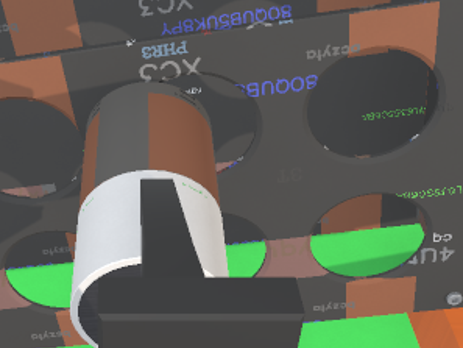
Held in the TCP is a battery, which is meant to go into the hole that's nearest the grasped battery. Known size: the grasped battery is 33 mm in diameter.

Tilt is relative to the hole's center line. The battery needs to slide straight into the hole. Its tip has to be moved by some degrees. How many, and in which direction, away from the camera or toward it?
2.6 degrees, away from the camera.
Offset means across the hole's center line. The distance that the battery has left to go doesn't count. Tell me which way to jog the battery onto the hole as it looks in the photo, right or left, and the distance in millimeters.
Right, 11.9 millimeters
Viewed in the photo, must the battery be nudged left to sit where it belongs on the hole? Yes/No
No
